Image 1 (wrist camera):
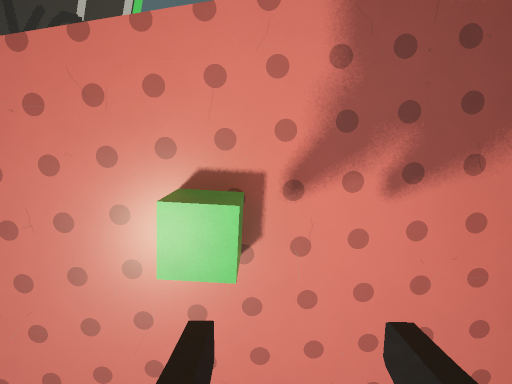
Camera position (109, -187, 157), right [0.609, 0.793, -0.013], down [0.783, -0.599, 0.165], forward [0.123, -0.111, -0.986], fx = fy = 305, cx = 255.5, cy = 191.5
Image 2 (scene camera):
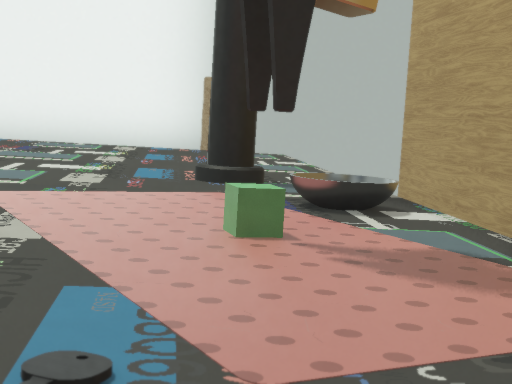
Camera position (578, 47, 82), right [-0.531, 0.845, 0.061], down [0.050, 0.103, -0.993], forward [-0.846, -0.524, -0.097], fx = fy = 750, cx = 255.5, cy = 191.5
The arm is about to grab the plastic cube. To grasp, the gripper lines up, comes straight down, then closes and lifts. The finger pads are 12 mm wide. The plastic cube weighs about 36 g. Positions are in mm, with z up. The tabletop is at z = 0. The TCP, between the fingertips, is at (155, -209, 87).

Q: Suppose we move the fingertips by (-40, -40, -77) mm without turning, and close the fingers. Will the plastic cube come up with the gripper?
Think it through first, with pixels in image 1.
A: Open fingertips: (124, 225) and (209, 225)
Their height above the table: 10 mm
Way in: a finger hits the plastic cube at (211, 230).
Answer: No.

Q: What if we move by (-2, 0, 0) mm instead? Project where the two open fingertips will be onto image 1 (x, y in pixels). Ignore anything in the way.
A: (209, 332) and (379, 334)

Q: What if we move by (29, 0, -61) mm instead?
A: (273, 299) and (366, 300)

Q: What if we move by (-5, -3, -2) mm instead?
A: (193, 324) and (360, 326)

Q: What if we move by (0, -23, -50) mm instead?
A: (189, 292) and (290, 293)

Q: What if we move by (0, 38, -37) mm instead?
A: (311, 215) and (432, 215)

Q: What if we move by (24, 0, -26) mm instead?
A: (268, 341) and (393, 342)
